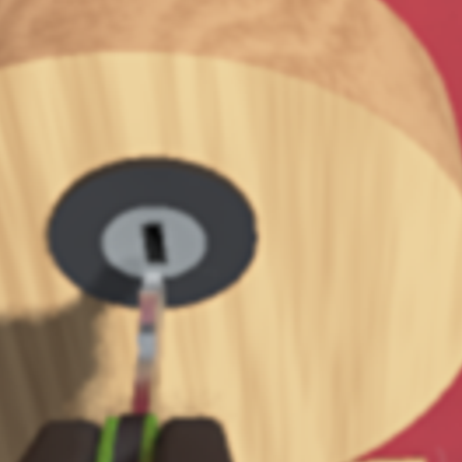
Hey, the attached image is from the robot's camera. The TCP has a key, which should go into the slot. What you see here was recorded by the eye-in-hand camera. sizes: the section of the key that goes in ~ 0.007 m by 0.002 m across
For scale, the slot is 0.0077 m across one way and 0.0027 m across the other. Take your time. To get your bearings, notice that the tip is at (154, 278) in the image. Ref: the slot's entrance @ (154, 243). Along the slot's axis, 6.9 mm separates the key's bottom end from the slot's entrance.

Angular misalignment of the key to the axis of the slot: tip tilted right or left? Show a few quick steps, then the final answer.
Tip at (154, 278)
20 mm back along its center line: (145, 410)
If it were straight, that would be at (155, 410)
The difference has a component of 10.8 px left
At about 8.87 px/mm, that's 10.8 / 8.87 = 1.2 mm
Its back end leans asin(1.2 / 20) = 3° that way, so its tip points right
Final answer: Right
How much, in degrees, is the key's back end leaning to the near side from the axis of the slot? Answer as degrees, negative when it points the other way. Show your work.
Tip at (154, 278)
20 mm back along its center line: (145, 410)
If it were straight, that would be at (155, 410)
The difference has a component of 0.5 px to the far side
At about 5.16 px/mm, that's 0.5 / 5.16 = 0.1 mm
Its back end leans asin(0.1 / 20) = 0° that way
Final answer: 0
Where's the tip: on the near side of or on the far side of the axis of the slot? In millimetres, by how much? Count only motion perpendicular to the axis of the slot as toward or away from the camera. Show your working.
Tip at (154, 278), slot at (154, 243)
Gap along the axis ≈ 6.9 mm
Pushed straight in, it lands at (154, 237)
Its miss has a component of 6.6 px to the near side
Scale that way ≈ 5.43 px/mm
Offset = 6.6 / 5.43 = 1.2 mm
Final answer: 1.2 mm to the near side
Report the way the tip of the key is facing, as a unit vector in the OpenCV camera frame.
[-0.01, -0.78, 0.62]
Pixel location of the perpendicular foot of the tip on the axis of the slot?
(154, 284)
